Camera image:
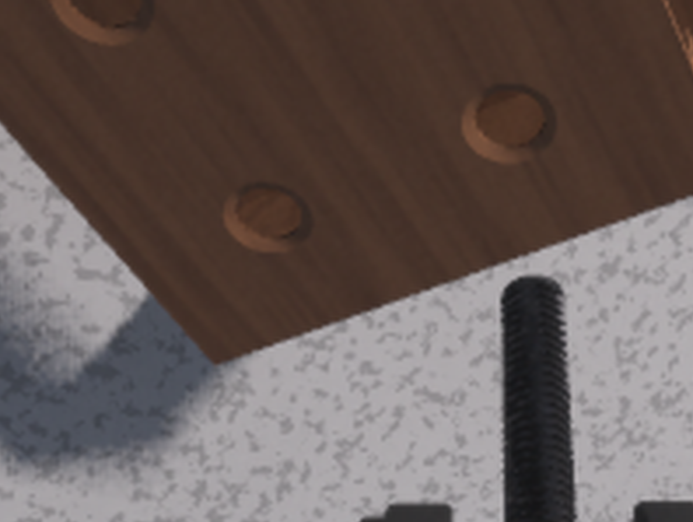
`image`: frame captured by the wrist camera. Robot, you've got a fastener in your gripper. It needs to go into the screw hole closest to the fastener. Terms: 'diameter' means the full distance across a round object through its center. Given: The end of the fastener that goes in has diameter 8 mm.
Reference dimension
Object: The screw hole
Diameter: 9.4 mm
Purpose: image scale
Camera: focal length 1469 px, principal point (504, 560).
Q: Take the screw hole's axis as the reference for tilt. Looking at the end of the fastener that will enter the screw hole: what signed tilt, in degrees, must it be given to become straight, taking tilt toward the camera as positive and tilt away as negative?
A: -3°
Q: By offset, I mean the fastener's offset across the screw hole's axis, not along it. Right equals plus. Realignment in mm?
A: -2.9 mm
